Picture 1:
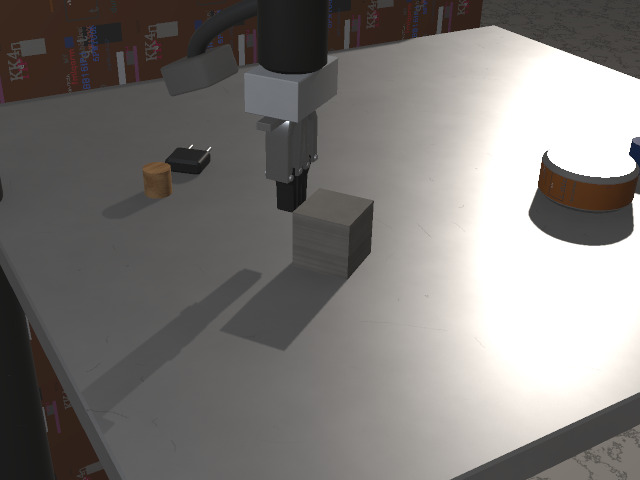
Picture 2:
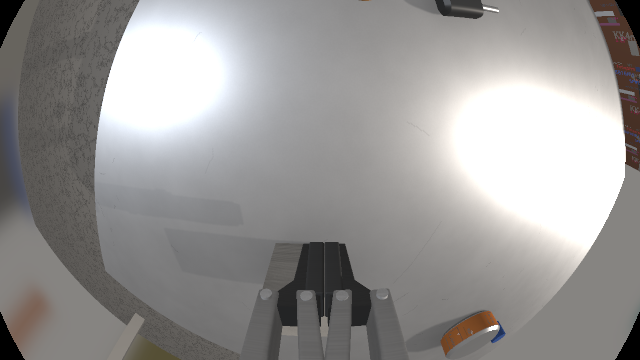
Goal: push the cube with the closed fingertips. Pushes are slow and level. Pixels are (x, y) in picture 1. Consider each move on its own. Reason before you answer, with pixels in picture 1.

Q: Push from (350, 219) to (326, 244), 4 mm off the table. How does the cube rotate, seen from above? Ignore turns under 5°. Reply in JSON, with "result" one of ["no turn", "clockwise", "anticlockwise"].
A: Center of mass: (332, 233)
Looking along the push, its line passes 11 mm right of the center of mass.
Pushing on the right turns it counterclockwise.
Answer: {"result": "anticlockwise"}

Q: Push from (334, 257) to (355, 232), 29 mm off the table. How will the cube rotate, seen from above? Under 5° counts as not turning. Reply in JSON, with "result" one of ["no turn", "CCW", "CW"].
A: Center of mass: (332, 233)
Looking along the push, its line passes 19 mm right of the center of mass.
Pushing on the right turns it counterclockwise.
Answer: {"result": "CCW"}
